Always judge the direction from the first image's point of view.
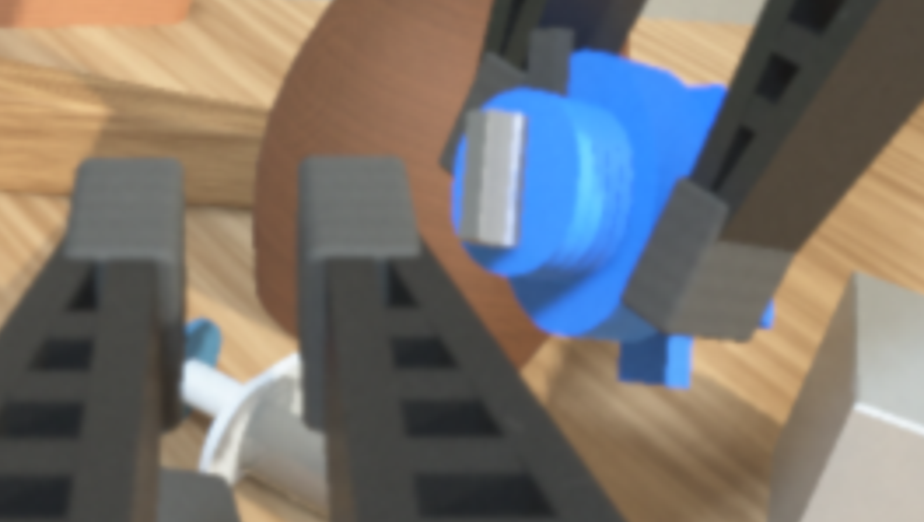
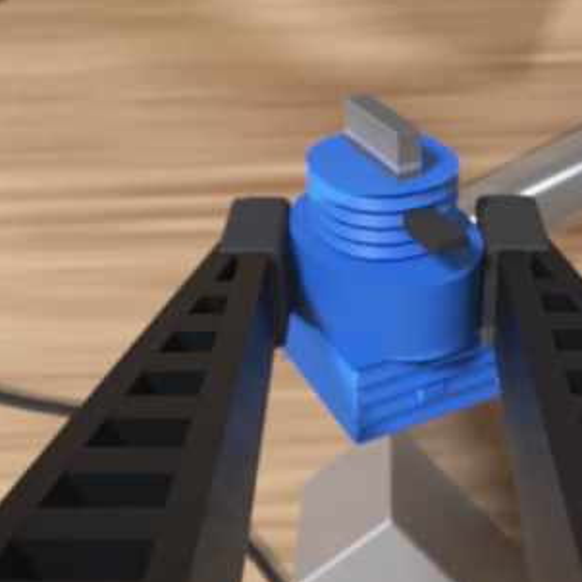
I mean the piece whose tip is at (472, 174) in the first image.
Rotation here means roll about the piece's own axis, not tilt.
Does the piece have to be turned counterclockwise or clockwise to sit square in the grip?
Clockwise
